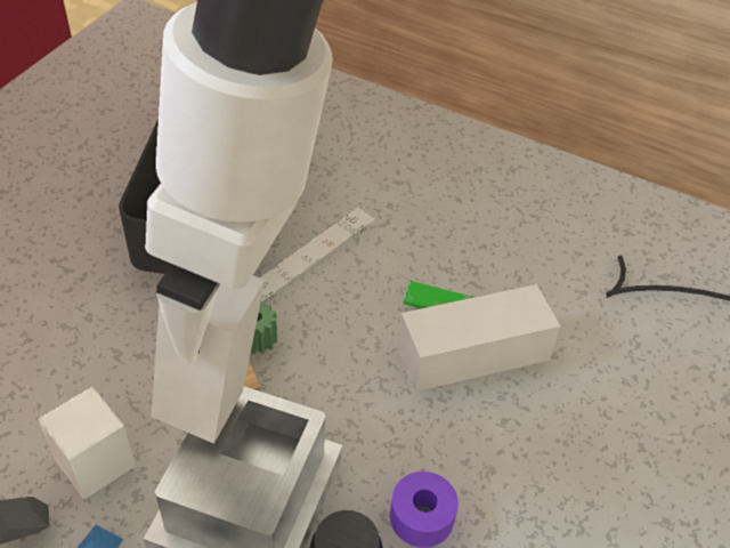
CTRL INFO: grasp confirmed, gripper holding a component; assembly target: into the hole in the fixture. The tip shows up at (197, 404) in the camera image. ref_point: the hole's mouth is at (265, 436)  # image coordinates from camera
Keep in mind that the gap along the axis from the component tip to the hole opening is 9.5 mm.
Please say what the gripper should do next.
Tilt the component's tail end 9° to the left, pivoting on its tip. Shift the component 3.44 cm to the right and 2.09 cm toward the viewer. Then push it straight in.

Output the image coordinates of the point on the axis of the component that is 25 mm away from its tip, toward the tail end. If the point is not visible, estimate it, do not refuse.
(201, 378)

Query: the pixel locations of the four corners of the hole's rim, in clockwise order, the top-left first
(247, 399), (309, 419), (283, 475), (219, 453)

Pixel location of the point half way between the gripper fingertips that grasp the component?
(210, 324)

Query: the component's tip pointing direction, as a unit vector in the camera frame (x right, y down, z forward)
[-0.21, 0.66, 0.72]

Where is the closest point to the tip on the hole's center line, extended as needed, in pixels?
(264, 427)

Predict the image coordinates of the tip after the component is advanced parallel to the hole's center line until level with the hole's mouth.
(199, 413)
